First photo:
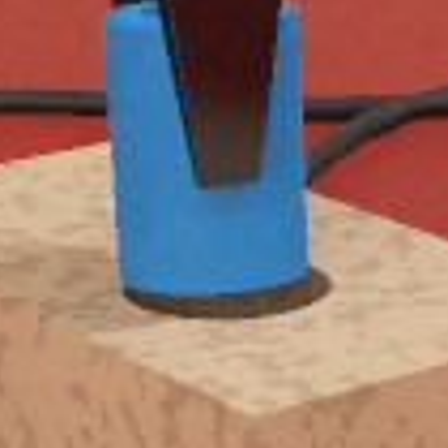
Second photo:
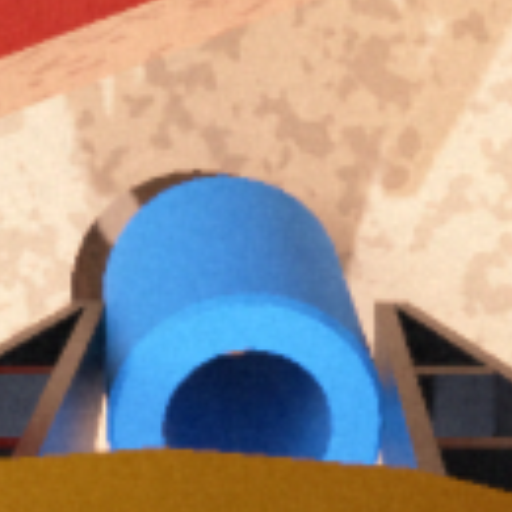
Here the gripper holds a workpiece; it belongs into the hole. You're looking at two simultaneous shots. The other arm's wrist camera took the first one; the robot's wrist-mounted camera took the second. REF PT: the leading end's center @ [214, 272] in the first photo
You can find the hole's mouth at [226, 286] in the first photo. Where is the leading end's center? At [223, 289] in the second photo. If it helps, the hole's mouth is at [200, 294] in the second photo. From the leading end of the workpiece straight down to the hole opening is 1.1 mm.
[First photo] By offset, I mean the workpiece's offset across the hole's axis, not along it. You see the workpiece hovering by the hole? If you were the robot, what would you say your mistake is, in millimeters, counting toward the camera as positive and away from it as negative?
-1.8 mm
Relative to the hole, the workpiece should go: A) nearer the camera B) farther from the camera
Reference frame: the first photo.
A
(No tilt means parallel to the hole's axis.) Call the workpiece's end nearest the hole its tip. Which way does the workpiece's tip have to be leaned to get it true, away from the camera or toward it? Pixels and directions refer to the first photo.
Away
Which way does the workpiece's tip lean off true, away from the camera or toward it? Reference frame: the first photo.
Toward
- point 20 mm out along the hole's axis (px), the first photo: [222, 111]
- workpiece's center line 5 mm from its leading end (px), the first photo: [211, 228]
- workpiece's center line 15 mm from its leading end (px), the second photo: [234, 353]
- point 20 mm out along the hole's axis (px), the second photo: [191, 385]
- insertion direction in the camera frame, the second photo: [0.00, -0.34, 0.94]
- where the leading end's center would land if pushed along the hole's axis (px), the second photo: [223, 284]
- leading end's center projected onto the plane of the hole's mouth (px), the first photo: [214, 281]
